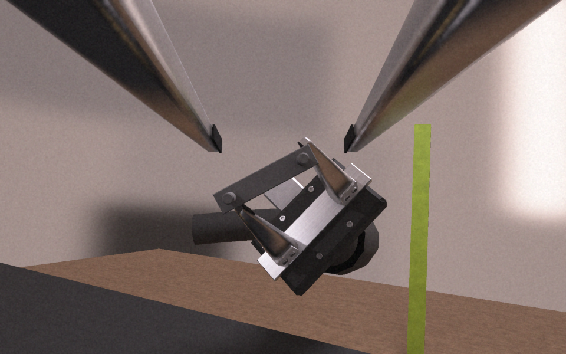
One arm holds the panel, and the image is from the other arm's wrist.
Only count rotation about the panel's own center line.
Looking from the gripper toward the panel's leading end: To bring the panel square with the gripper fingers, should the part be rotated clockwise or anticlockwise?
Clockwise
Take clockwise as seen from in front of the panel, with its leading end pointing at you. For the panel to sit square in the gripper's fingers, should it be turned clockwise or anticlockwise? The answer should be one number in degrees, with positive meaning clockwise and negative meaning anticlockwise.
-18
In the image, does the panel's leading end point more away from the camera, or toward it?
Toward
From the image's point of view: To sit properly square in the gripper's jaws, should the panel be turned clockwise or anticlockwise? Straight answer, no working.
Anticlockwise
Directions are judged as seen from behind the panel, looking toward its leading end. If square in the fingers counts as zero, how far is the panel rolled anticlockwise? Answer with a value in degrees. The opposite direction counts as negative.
18
